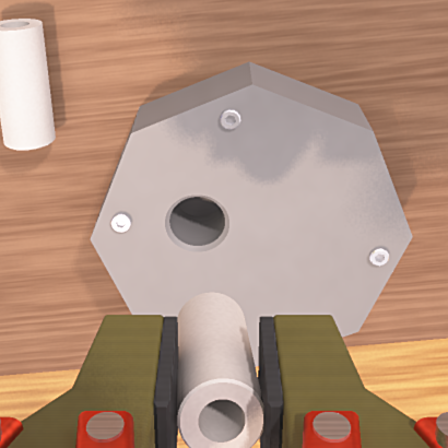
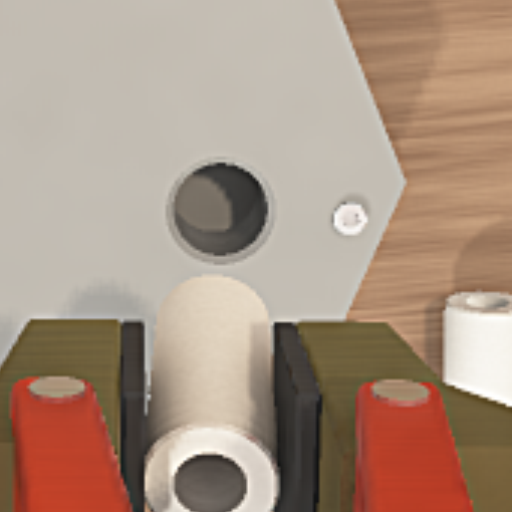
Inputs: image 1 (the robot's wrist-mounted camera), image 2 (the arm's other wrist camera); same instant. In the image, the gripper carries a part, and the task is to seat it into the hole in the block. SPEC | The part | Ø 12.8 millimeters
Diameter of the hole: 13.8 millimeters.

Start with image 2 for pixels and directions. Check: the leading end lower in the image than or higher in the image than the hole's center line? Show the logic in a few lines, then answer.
Leading end at x=212, y=326, hole at x=220, y=211
Gap along the axis ≈ 44.2 mm
Pushed straight in, it lands at x=194, y=234
Its miss has a component of 23.4 px down in the image
Scale that way ≈ 6.72 px/mm
Offset = 23.4 / 6.72 = 3.5 mm
Answer: lower

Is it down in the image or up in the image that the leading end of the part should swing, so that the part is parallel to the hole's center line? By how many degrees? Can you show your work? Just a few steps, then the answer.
Leading end at x=212, y=326
30 mm back along its center line: x=210, y=484
If it were straight, that would be at x=233, y=427
The difference has a component of 59.7 px down in the image
At about 10.48 px/mm, that's 59.7 / 10.48 = 5.7 mm
Its tail end leans asin(5.7 / 30) = 11° that way, so its leading end points up in the image
Answer: down, 11°

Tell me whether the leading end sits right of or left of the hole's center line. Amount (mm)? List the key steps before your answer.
Leading end at x=212, y=326, hole at x=220, y=211
Gap along the axis ≈ 44.2 mm
Pushed straight in, it lands at x=194, y=234
Its miss has a component of 26.4 px left
Scale that way ≈ 6.88 px/mm
Offset = 26.4 / 6.88 = 3.8 mm
Answer: left, 3.8 mm

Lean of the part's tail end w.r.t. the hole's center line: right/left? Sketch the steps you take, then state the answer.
Leading end at x=212, y=326
30 mm back along its center line: x=210, y=484
If it were straight, that would be at x=233, y=427
The difference has a component of 21.8 px left
At about 11.03 px/mm, that's 21.8 / 11.03 = 2.0 mm
Its tail end leans asin(2.0 / 30) = 4° that way, so its leading end points right
Answer: left
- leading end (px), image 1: x=210, y=324
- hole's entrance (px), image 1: x=197, y=223
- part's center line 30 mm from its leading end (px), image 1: x=221, y=420
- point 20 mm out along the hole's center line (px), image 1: x=194, y=268
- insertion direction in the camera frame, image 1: [0.00, -0.36, 0.93]
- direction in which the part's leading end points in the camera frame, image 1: [-0.06, -0.17, 0.98]
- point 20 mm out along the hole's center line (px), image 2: x=231, y=244
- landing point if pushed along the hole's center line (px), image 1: x=212, y=211
